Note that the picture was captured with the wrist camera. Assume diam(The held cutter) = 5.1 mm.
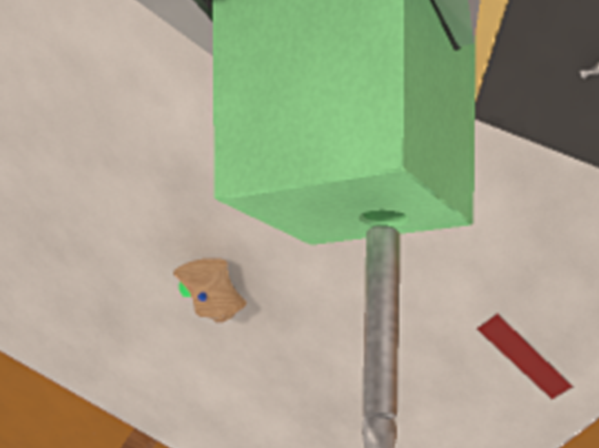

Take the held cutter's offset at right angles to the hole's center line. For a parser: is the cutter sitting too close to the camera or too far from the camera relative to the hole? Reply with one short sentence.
It is too close to the camera.

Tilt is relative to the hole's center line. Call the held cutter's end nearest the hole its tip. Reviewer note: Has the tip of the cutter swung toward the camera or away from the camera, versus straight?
The tip has swung 7° away from the camera.

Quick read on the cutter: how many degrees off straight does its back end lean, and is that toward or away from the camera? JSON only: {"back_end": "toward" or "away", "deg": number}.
{"back_end": "toward", "deg": 7}

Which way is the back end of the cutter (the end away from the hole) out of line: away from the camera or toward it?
Toward it
